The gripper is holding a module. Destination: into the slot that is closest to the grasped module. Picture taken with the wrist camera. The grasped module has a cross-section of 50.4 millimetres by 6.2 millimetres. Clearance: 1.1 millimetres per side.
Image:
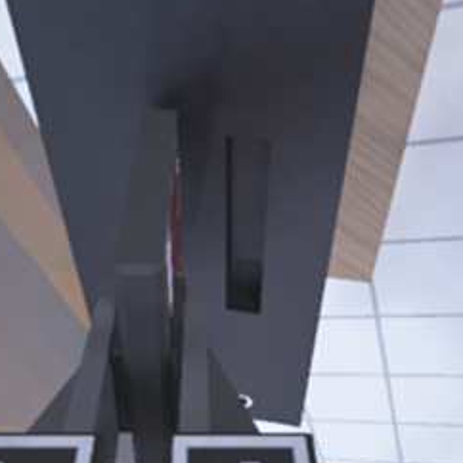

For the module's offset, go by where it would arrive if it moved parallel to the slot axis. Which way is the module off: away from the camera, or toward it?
toward
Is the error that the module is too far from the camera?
No
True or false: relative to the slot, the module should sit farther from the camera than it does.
True
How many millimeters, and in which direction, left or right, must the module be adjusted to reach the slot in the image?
16.7 mm, right
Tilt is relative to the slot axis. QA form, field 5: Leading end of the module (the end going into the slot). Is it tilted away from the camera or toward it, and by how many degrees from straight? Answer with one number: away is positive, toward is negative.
13°
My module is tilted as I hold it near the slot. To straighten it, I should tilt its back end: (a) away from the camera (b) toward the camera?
a
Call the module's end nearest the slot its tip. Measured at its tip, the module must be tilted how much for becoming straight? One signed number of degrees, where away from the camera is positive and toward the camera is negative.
-13°
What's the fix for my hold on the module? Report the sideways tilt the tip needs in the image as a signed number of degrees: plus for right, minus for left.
9°
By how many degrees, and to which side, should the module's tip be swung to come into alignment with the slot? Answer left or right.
9 degrees, right
